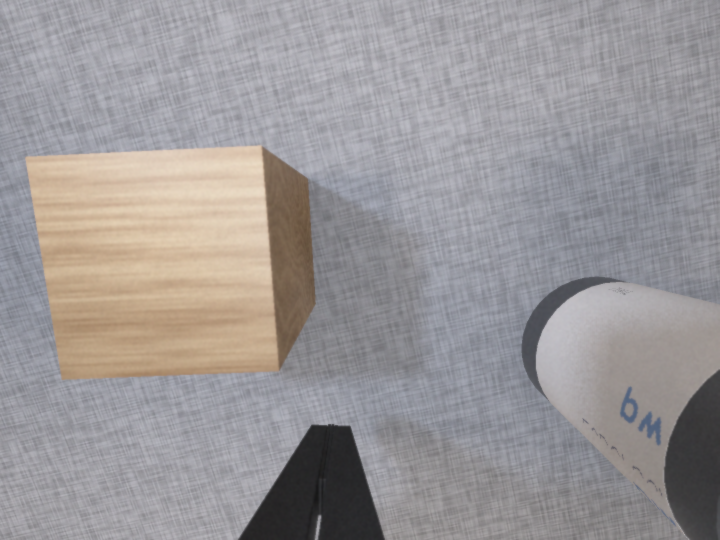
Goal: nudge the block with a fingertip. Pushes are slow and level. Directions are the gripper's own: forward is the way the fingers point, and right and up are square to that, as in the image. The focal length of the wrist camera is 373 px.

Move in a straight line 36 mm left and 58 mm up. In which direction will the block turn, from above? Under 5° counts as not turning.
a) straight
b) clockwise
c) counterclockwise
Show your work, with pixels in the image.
The push goes from [330, 438] to [232, 284].
In the image, it goes mostly up.
The center of mass is at [216, 253].
The push's line passes through the center of mass.
Pushing up, through the center of mass, slides it with almost no turn.
Answer: a

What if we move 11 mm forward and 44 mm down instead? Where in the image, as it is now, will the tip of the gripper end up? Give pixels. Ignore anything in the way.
[331, 520]

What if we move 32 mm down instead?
[329, 515]

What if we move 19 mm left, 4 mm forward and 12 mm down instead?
[283, 459]

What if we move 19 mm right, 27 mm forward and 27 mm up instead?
[380, 346]

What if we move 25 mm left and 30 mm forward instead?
[282, 399]

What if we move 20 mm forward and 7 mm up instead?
[335, 395]
